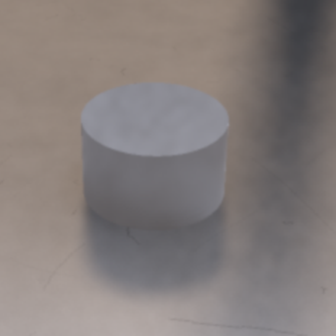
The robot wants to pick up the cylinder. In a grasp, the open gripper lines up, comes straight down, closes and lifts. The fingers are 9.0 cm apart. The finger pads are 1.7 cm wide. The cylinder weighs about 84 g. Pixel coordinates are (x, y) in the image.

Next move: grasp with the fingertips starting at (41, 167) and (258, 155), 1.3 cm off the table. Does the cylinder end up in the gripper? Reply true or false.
true
